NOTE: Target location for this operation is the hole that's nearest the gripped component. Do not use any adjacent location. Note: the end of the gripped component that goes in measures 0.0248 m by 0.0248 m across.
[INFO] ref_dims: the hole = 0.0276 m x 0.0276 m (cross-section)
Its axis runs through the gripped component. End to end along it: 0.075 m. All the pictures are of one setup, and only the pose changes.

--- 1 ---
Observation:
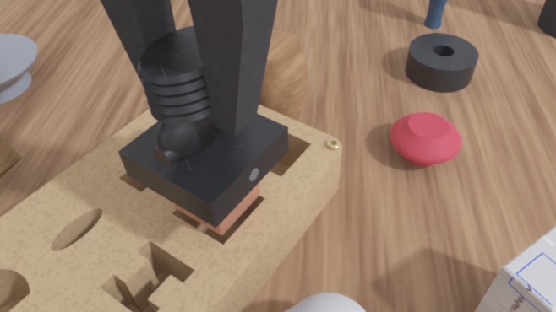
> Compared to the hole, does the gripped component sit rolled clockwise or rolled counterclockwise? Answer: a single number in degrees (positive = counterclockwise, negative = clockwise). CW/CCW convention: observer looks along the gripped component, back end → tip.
0
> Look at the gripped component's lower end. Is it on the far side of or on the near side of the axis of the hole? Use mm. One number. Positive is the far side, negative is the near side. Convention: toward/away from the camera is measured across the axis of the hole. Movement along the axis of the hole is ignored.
0.0

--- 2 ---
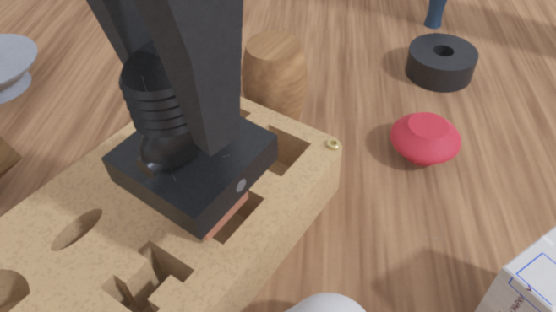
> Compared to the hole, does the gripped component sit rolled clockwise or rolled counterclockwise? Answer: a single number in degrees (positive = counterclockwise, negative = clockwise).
-1
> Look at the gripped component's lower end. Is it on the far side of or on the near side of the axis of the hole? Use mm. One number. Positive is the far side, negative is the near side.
-1.7

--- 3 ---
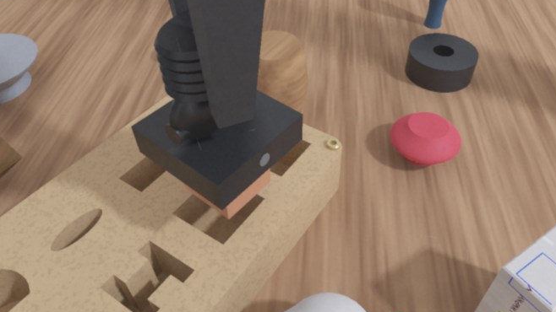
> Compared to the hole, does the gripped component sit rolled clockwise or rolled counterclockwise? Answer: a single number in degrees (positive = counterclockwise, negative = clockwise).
-5
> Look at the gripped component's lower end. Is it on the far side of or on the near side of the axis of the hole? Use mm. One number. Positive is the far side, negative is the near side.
+2.7

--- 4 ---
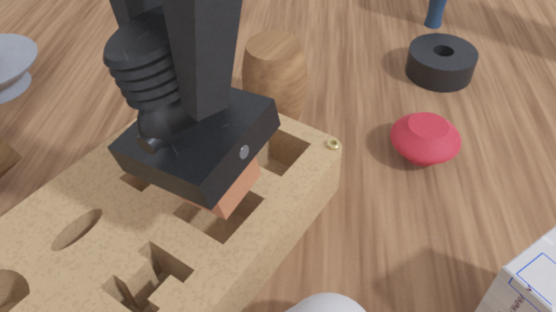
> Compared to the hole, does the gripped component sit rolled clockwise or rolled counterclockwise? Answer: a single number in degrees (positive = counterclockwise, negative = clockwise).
+2
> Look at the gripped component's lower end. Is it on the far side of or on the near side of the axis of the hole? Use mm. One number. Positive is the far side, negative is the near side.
+1.9

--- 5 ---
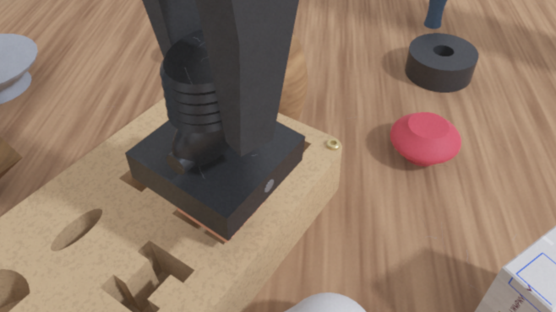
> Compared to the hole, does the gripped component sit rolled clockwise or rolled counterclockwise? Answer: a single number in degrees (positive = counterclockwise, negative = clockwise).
0
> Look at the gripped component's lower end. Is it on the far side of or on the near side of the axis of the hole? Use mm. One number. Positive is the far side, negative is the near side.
-6.7
